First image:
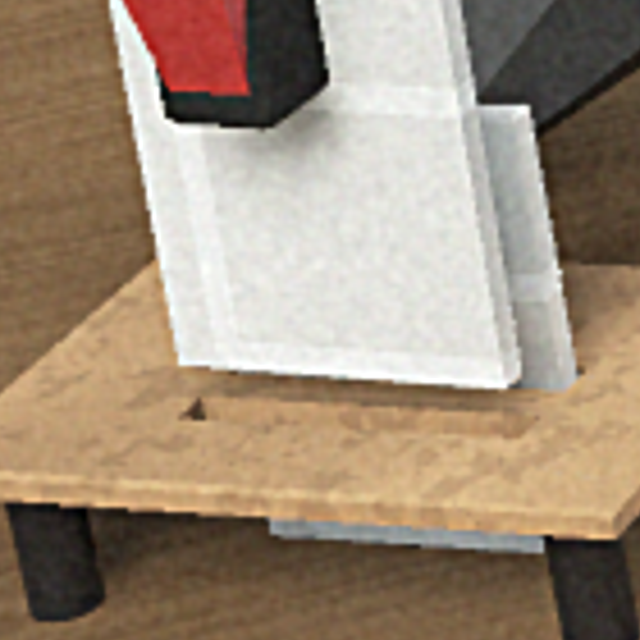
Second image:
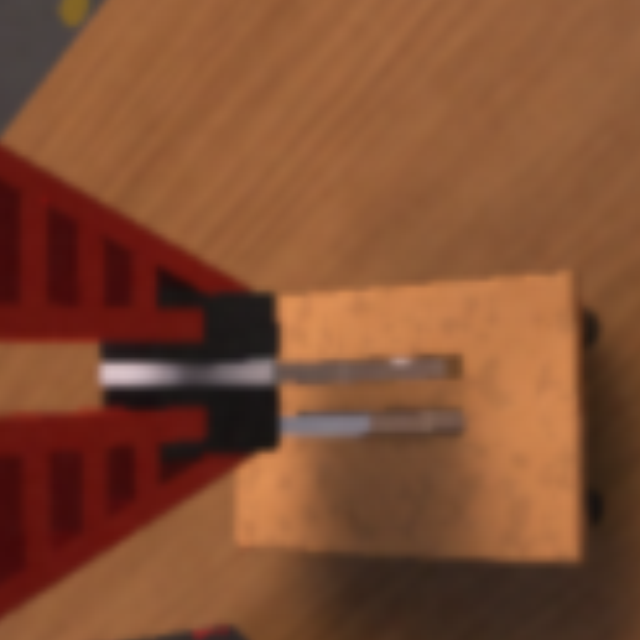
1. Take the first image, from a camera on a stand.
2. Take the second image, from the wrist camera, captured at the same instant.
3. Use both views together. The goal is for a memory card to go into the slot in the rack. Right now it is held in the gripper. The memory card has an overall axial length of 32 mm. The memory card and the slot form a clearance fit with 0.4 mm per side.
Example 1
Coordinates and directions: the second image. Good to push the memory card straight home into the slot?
Yes. It's lined up and straight, so slide it straight in.
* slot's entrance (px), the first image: (358, 417)
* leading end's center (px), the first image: (349, 372)
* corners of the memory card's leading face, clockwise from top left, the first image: (180, 367), (197, 352), (522, 377), (506, 391)
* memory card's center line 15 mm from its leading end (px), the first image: (311, 159)
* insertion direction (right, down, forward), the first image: [0.09, 0.93, 0.36]
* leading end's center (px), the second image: (360, 369)
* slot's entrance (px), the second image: (375, 369)
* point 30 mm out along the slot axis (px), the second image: (215, 366)
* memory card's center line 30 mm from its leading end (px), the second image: (194, 373)
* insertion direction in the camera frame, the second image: [0.66, 0.02, 0.75]
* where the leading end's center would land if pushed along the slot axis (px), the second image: (375, 369)
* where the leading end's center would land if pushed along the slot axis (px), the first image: (358, 417)
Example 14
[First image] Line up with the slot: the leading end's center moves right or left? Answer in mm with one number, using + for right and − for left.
0
